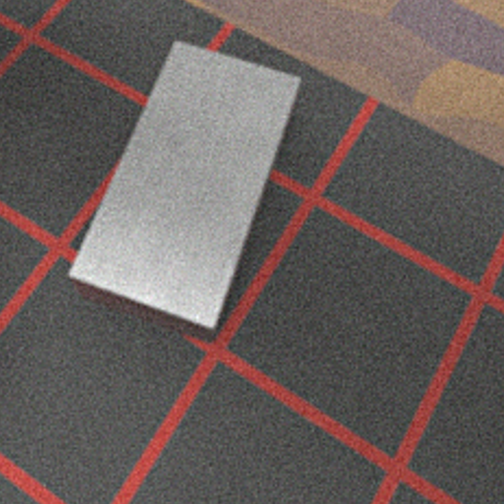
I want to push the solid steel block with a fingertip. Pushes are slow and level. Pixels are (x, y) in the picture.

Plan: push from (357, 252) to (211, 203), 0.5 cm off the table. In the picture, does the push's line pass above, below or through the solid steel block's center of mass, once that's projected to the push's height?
Through it

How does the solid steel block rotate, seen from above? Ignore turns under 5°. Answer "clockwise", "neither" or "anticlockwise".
neither
